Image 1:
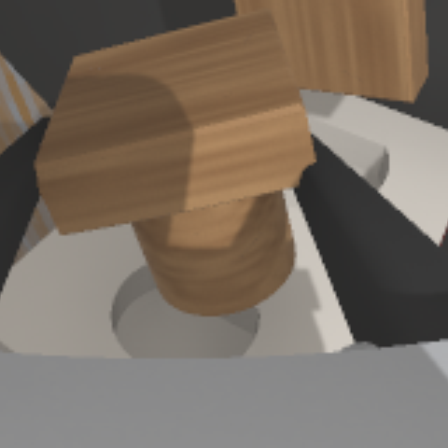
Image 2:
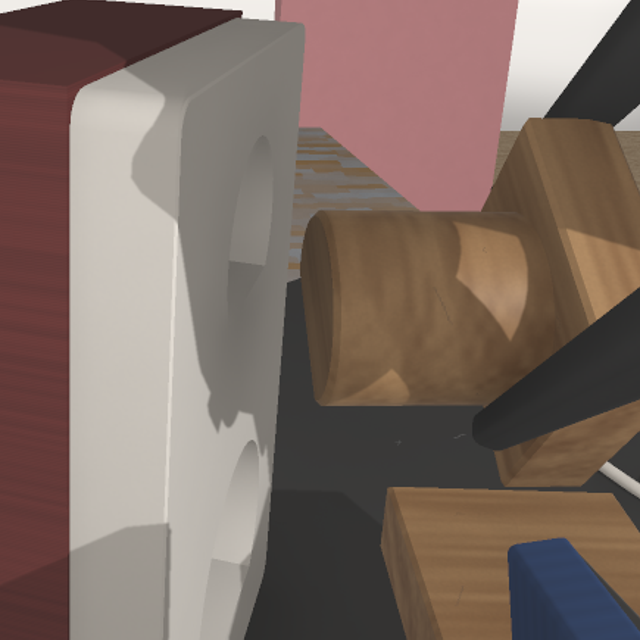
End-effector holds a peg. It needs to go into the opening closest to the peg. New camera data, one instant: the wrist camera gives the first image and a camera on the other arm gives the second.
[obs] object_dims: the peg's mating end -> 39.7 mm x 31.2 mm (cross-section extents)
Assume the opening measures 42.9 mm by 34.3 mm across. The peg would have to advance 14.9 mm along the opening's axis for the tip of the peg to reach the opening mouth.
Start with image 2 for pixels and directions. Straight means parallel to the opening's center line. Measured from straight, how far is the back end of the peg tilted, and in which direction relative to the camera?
17°, away from the camera

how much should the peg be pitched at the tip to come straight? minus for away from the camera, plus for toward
-17°

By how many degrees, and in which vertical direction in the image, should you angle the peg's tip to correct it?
8° up

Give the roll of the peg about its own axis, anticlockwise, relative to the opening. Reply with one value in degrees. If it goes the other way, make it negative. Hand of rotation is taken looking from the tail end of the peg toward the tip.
35

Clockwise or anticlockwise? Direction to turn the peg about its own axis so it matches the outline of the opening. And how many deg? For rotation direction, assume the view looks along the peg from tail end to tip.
clockwise, 35°
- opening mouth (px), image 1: x=185, y=312
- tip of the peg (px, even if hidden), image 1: x=226, y=265
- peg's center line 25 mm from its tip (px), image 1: x=204, y=196
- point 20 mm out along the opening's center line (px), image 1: x=187, y=272
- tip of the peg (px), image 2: x=314, y=306
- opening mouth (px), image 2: x=252, y=237
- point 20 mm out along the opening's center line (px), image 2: x=347, y=249
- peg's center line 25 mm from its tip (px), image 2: x=433, y=307
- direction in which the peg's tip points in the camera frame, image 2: [-1.00, -0.01, -0.08]
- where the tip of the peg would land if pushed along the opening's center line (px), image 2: x=243, y=296
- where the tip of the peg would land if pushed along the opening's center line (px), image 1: x=222, y=295
